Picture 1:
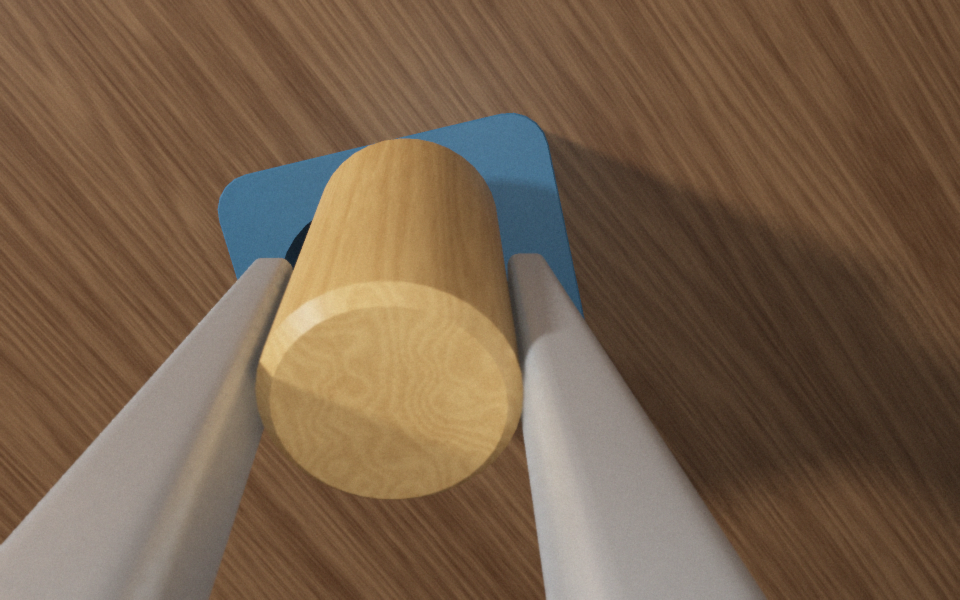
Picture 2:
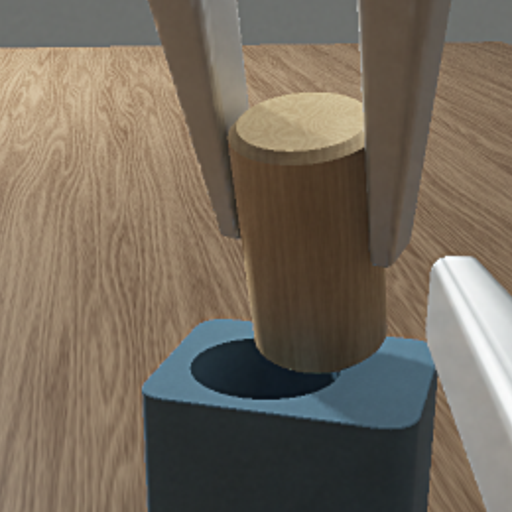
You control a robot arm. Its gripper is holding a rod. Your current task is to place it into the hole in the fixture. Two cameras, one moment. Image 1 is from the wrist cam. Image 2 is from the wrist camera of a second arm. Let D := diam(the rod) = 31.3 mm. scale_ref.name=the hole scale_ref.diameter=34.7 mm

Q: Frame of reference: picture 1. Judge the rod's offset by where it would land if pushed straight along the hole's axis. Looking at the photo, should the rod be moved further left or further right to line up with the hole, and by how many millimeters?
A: Further left, 7 mm

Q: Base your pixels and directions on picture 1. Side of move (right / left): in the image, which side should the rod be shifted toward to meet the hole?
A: Left

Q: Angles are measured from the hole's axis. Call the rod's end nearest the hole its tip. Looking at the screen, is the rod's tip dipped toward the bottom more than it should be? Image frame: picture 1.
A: No

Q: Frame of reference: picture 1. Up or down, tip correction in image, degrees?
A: Down 16°

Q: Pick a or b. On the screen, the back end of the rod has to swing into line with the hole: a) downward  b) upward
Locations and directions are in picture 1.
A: b

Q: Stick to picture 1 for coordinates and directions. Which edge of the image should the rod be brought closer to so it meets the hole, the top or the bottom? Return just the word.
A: bottom

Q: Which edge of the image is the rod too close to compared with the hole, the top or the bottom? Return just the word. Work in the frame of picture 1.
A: top
